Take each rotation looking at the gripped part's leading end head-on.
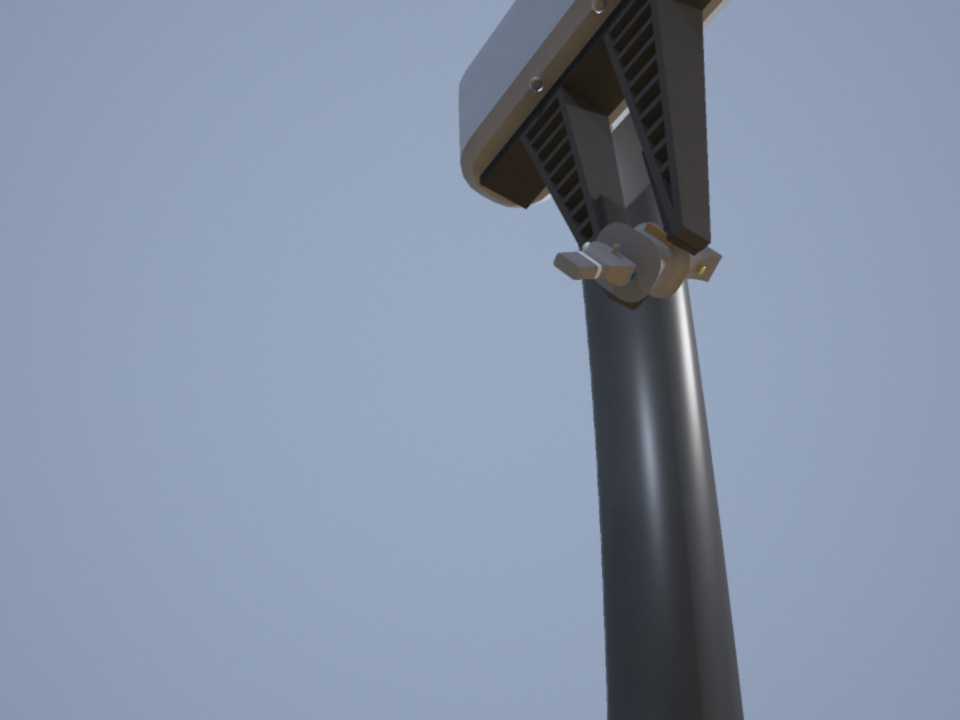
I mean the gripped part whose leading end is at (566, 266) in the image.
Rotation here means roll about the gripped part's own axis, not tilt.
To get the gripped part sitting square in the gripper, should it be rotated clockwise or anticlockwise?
clockwise
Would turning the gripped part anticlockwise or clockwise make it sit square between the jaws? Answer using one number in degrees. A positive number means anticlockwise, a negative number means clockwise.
-21
